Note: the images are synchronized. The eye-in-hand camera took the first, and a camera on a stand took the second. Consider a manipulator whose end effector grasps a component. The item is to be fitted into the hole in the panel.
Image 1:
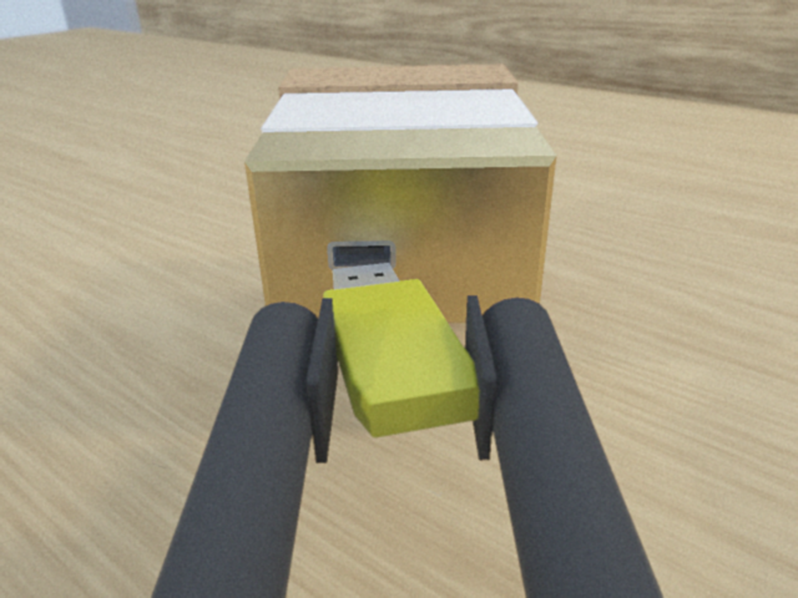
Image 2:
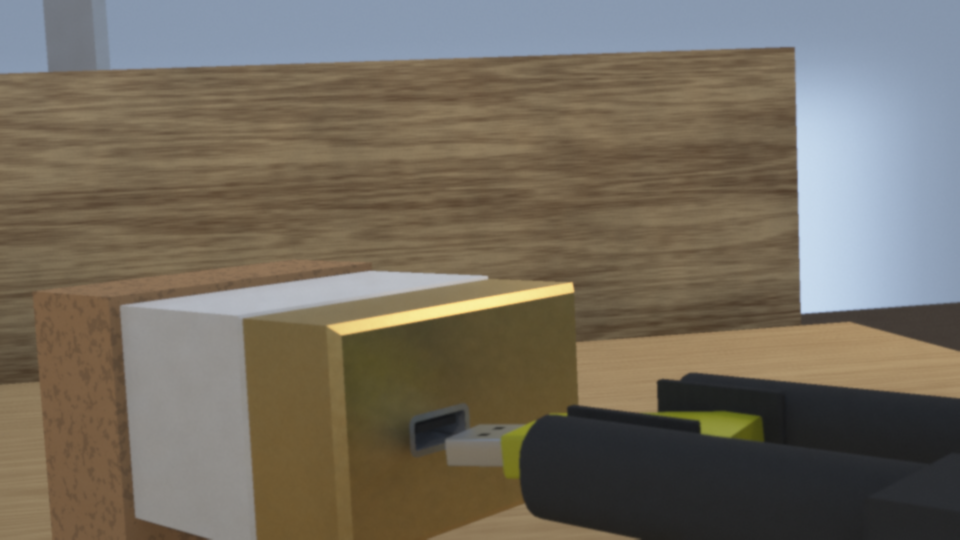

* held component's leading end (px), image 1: x=361, y=275
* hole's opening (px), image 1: x=361, y=256
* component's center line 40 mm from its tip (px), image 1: x=409, y=378
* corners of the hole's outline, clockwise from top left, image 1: x=332, y=246, x=390, y=245, x=390, y=265, x=333, y=266
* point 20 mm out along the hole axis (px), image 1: x=357, y=303
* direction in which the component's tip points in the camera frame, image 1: [-0.24, -0.43, 0.87]
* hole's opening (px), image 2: x=440, y=429
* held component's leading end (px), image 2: x=463, y=444
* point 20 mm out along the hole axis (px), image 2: x=531, y=444
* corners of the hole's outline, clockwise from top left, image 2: x=413, y=422, x=464, y=409, x=465, y=436, x=415, y=451
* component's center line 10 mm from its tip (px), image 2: x=516, y=444
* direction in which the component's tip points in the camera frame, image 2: [-0.87, 0.06, 0.49]
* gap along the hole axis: 5.1 mm
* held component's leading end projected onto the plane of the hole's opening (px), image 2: x=441, y=441
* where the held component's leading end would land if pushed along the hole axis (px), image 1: x=362, y=264

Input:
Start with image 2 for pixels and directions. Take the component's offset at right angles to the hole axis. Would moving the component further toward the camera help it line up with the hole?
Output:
Yes

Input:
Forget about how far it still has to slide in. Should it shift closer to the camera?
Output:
Yes

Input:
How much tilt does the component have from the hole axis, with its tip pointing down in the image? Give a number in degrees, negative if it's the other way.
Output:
+8

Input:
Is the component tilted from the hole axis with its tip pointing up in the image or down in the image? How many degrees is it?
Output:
down, 8 degrees

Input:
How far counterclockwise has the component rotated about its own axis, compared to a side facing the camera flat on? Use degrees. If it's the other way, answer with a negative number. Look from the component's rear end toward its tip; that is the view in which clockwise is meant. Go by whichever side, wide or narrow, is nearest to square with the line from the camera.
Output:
+12

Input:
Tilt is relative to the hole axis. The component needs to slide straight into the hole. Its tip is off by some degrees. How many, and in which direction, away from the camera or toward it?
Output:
12 degrees, toward the camera.

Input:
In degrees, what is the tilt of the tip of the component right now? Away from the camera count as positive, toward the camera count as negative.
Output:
-12°
